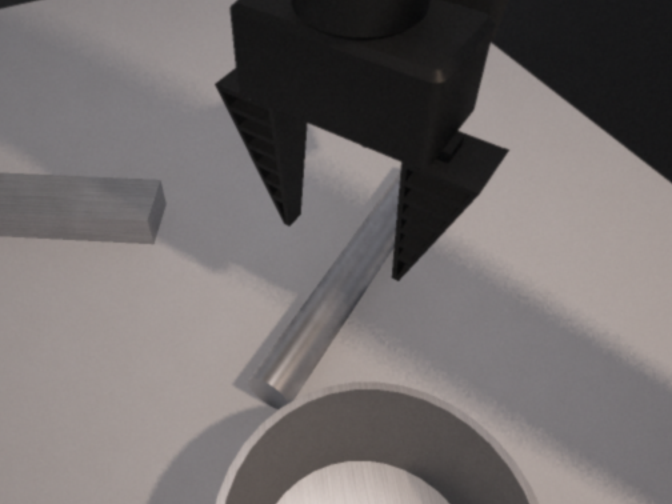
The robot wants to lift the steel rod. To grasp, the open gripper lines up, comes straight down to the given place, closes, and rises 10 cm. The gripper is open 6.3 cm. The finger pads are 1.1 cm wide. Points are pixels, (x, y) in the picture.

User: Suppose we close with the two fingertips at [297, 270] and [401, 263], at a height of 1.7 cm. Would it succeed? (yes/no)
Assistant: no
